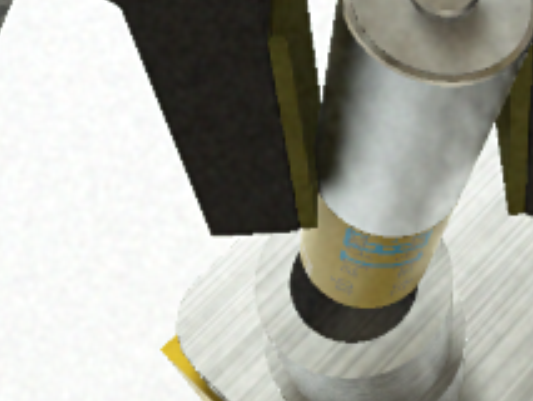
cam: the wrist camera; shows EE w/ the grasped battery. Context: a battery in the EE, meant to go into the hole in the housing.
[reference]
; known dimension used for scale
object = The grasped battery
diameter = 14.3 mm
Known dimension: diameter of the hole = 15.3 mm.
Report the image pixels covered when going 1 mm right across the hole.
8.5
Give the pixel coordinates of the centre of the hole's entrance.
(354, 280)
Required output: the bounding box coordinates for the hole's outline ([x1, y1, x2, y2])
[289, 220, 418, 342]
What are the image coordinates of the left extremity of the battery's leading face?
(300, 256)
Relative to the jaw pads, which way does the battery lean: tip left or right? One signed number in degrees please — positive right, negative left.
-10
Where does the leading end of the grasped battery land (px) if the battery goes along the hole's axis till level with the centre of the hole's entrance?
(371, 280)
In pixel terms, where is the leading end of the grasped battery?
(365, 246)
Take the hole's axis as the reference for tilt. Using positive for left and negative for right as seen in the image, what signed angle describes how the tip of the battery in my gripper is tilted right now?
10°
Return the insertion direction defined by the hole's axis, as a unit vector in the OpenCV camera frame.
[-0.05, 0.42, 0.90]
